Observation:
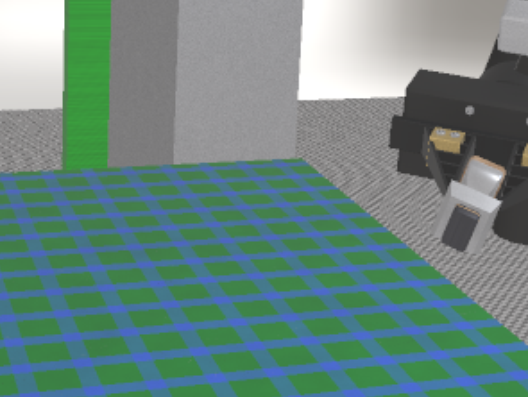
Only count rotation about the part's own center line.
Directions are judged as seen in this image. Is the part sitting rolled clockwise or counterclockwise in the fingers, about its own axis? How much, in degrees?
clockwise, 14 deg
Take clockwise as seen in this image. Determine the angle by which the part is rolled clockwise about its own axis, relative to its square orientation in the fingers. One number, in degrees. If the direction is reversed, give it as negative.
14
